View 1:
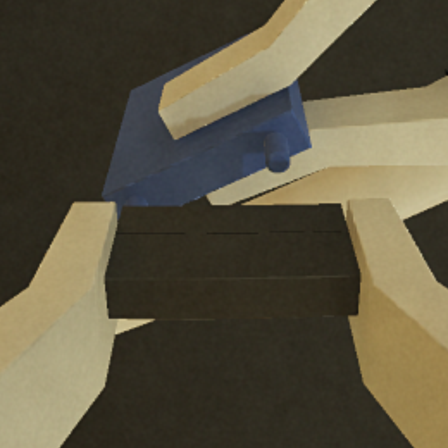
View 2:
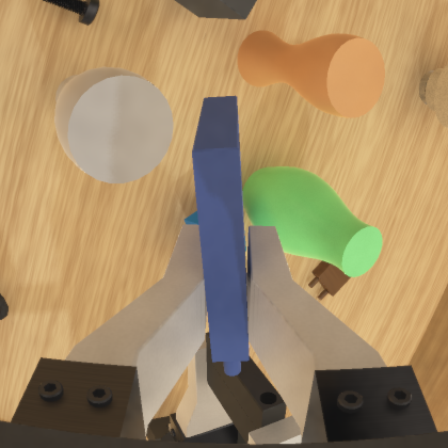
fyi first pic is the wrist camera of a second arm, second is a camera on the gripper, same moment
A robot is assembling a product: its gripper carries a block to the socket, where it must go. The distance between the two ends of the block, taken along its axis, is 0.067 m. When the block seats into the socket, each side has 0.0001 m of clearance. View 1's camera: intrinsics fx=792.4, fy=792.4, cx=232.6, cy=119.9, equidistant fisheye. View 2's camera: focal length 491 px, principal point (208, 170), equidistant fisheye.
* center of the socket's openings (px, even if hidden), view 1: (231, 223)
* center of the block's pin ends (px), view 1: (203, 197)
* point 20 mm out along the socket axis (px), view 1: (231, 176)
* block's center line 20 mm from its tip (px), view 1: (205, 149)
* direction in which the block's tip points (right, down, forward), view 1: [0.01, 0.42, -0.91]
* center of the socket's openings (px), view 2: (243, 364)
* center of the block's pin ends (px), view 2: (233, 334)
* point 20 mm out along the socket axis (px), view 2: (244, 313)
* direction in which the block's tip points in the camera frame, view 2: [0.08, 0.92, 0.38]
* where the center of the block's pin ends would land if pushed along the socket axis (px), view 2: (232, 355)
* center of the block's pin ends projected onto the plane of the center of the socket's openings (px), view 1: (202, 218)
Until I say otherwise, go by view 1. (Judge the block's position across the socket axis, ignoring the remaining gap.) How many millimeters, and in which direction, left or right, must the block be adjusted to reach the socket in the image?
5.4 mm, right
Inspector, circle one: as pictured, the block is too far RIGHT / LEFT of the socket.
Left
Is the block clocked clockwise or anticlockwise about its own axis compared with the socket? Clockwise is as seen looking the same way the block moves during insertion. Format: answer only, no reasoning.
clockwise
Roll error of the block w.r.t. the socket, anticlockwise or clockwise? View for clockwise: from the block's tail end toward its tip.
clockwise
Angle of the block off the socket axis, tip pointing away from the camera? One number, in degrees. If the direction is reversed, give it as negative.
4
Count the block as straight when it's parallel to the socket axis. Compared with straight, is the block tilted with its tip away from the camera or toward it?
It's tilted with its tip away from the camera.
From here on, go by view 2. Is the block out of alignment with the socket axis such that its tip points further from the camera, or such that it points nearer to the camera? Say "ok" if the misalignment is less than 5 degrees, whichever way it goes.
ok
